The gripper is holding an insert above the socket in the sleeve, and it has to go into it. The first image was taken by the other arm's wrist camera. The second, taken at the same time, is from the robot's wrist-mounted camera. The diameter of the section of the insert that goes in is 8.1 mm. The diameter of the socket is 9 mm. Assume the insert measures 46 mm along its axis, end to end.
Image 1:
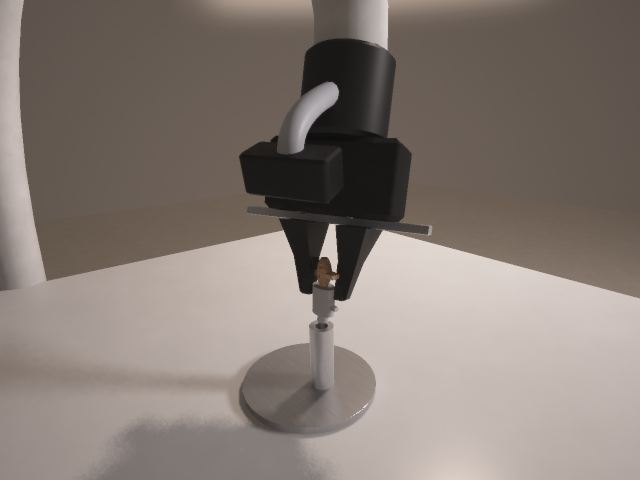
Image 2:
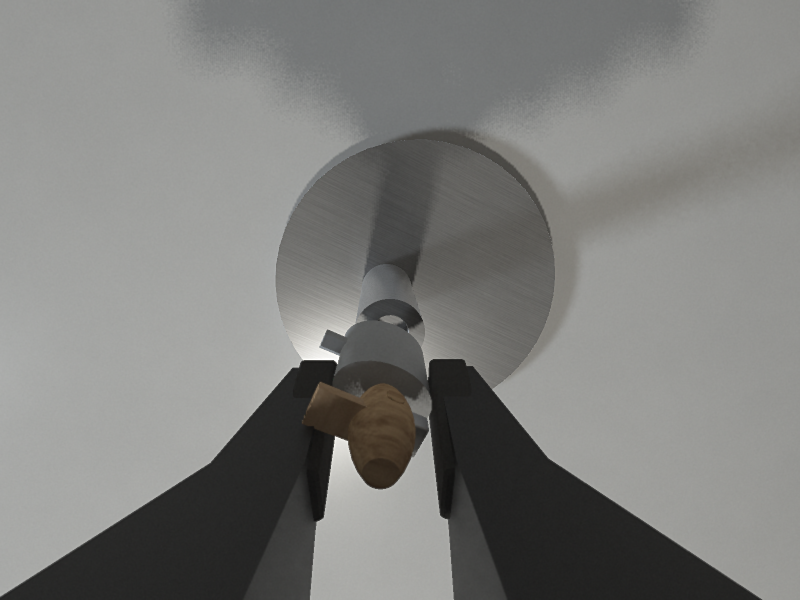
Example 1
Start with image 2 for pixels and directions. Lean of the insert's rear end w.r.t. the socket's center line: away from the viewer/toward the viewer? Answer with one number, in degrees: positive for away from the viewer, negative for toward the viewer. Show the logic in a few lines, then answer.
If it were straight, the insert would be seen about 20° from end-on
It's seen about 23° from end-on
Its rear end leans 23 - 20 = 3° away from the viewer, so its tip points toward the viewer
Answer: 3

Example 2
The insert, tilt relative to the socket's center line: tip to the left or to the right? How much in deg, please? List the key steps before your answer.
Tip at [384, 338]
30 mm back along its center line: [382, 408]
If it were straight, that would be at [386, 401]
The difference has a component of 4.2 px to the left
At about 5.97 px/mm, that's 4.2 / 5.97 = 0.7 mm
Its rear end leans asin(0.7 / 30) = 1° that way, so its tip points to the right
Answer: Right, 1 degree

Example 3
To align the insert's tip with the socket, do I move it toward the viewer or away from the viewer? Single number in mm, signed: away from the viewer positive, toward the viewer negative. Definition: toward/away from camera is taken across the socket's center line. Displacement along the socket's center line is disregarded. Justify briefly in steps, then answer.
Image 2: tip at [384, 338], socket at [389, 333]
Image 1: tip at [323, 320], socket at [321, 325]
Let g be the gap along the axis, d the offset away from image 2's camera, and s the offset to the right in image 2
s ≈ -1.4 mm
In image 2 it looks 1.2 mm out along the axis: 0.34 g + 0.94 d + 0.02 s = 1.2
In image 1 it looks 3.2 mm out along the axis: 0.87 g + 0.45 d + 0.19 s = 3.2
Solving: g = 4.1 mm, d = -0.2 mm
Answer: 0.2

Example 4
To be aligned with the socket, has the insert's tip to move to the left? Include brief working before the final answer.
Tip at [384, 338], socket at [389, 333]
Gap along the axis ≈ 4.1 mm
Pushed straight in, it lands at [384, 332]
Its miss has a component of 5.7 px to the left
Scale that way ≈ 4.09 px/mm
Offset = 5.7 / 4.09 = 1.4 mm
Answer: No
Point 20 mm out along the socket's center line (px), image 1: [320, 299]
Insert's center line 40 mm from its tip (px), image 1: [324, 266]
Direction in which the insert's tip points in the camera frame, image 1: [-0.02, 0.97, 0.26]
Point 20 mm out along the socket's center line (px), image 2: [392, 366]
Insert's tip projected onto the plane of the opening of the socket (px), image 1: [323, 326]

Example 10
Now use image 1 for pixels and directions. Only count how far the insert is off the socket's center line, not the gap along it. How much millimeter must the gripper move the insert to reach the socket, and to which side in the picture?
1.2 mm to the left

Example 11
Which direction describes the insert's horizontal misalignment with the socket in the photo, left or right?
Right
